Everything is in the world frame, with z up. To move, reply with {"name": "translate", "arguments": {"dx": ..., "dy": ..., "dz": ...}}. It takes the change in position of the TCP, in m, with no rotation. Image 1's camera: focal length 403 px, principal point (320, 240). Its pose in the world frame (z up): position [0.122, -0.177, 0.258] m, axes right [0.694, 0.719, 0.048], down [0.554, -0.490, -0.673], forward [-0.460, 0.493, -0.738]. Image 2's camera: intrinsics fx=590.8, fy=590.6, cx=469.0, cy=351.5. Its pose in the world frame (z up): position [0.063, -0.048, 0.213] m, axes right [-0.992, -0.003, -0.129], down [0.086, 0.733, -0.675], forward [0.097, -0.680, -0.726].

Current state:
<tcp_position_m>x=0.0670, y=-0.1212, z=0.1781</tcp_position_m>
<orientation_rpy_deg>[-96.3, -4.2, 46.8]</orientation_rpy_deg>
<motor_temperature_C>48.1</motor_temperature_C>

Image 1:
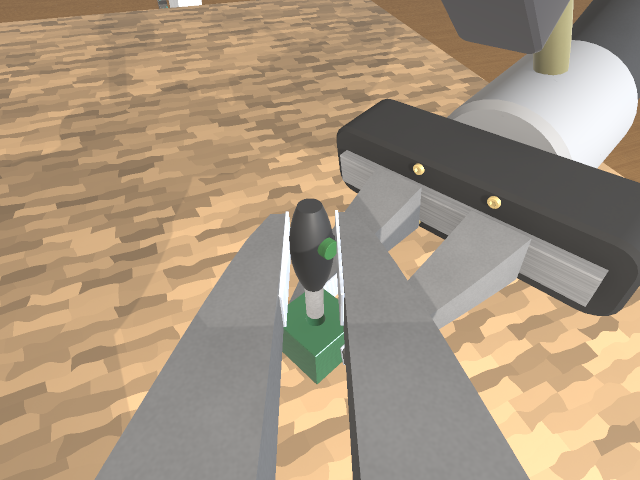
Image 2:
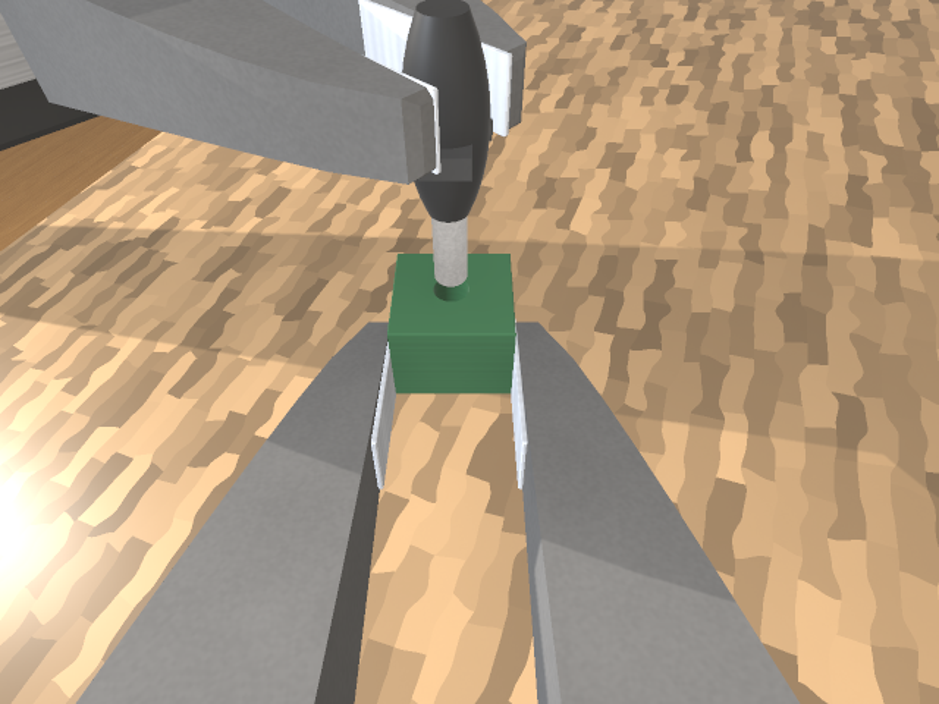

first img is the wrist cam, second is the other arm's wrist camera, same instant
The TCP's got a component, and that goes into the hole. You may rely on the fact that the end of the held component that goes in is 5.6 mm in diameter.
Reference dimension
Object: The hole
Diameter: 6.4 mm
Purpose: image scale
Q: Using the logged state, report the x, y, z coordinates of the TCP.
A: x=0.0670, y=-0.1212, z=0.1781

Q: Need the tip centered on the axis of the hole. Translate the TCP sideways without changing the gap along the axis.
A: {"name": "translate", "arguments": {"dx": 0.0000, "dy": 0.0000, "dz": 0.0000}}

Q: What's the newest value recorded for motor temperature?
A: 48.1 C
